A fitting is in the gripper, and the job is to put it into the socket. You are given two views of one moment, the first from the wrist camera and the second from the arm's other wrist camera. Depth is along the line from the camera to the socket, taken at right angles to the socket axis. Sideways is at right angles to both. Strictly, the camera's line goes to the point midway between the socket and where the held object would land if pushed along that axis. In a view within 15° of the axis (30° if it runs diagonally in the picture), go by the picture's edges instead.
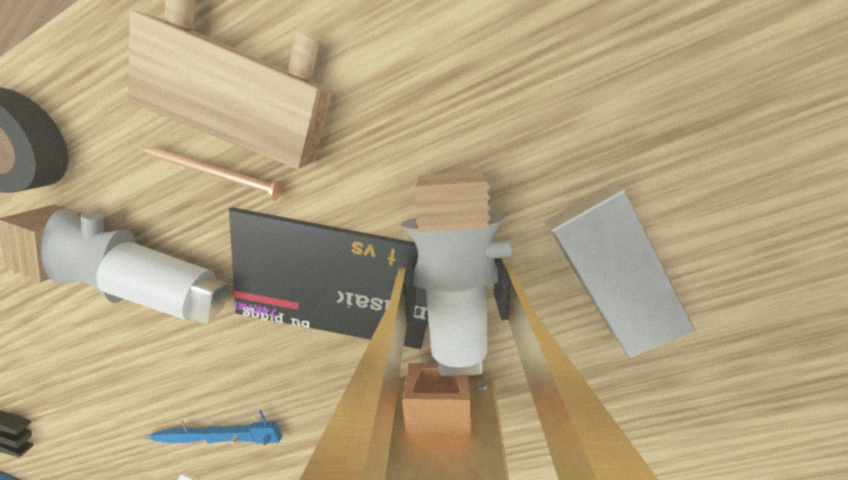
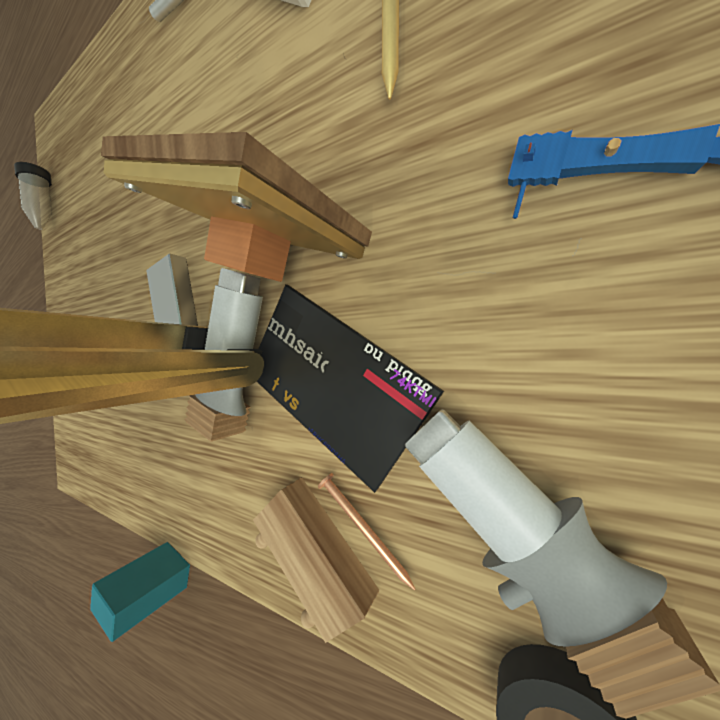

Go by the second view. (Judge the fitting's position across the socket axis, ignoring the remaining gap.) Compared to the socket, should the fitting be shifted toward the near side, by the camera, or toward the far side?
Toward the near side, 10.9 mm.

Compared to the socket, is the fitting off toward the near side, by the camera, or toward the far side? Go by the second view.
Toward the far side, 10.9 mm.

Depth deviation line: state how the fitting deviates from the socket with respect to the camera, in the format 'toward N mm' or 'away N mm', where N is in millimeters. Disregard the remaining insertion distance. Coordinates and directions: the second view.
away 10.9 mm
